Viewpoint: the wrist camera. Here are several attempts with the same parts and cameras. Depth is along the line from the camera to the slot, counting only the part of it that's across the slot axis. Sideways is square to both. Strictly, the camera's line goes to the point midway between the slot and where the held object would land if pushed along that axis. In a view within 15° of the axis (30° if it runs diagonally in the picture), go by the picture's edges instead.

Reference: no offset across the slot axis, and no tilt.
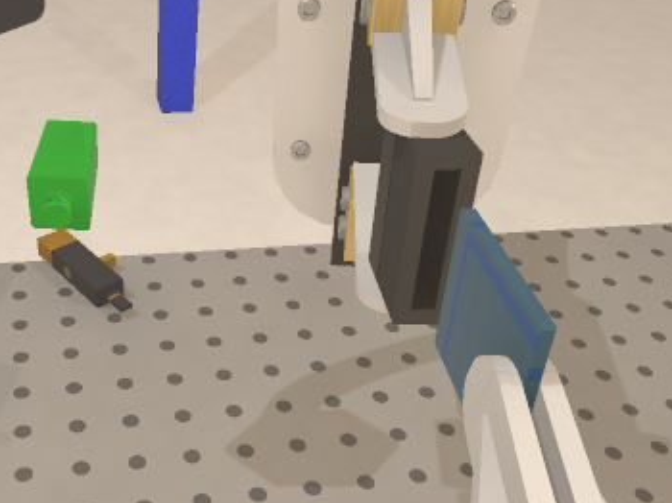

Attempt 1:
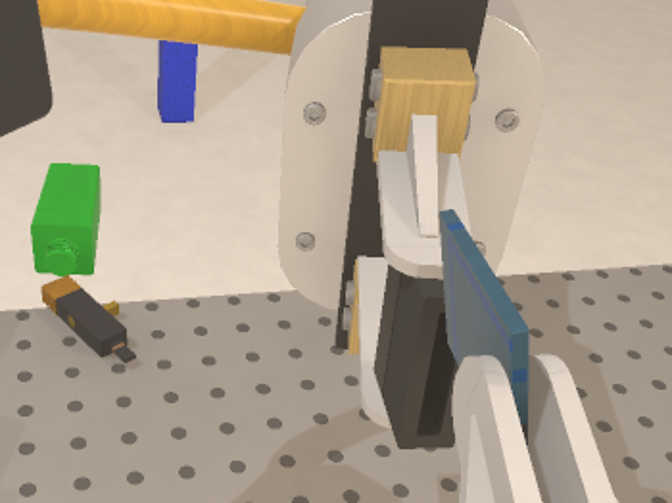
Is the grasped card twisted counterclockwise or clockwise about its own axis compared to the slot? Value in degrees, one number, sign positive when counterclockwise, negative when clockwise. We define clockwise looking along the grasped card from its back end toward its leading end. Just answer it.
13
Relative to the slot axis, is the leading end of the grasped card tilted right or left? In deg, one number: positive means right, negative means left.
0
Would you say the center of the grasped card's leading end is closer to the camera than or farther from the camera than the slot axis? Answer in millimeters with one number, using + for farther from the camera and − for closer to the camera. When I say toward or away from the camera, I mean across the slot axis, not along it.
-17.9
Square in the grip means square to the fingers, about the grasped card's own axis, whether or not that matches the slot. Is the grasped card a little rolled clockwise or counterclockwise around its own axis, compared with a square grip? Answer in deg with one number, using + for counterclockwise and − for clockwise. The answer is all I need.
13
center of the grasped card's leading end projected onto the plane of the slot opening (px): [449, 278]

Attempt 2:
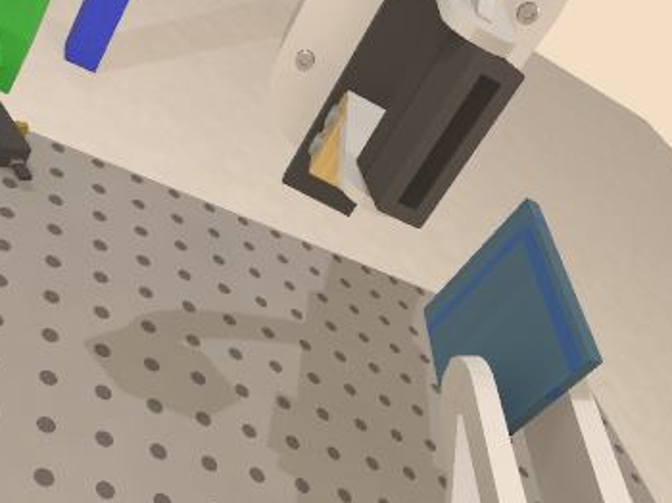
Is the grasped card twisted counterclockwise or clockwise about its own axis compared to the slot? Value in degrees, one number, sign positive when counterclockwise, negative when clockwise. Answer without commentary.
0
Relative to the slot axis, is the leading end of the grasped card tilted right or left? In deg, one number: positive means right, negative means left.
5
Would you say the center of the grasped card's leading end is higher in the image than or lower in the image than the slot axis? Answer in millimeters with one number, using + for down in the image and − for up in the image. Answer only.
5.7
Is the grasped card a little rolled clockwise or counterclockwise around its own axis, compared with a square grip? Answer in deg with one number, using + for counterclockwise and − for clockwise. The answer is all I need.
-26
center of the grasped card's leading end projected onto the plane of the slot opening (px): [426, 175]
